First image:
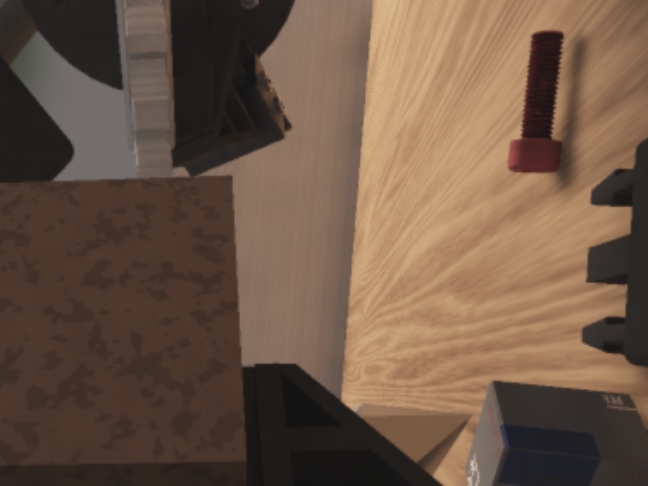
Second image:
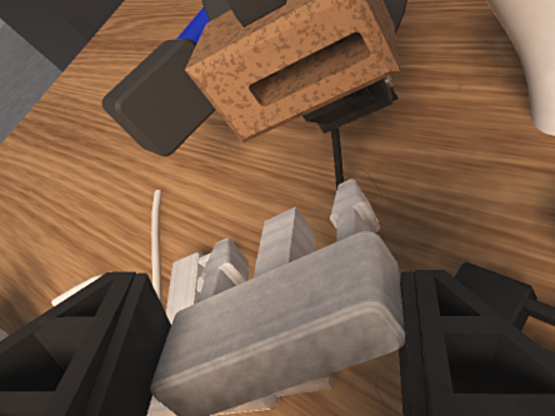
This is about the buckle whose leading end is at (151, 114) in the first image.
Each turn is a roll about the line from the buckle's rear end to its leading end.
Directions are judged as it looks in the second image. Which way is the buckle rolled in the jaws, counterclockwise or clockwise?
Counterclockwise

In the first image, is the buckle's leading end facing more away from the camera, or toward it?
Toward
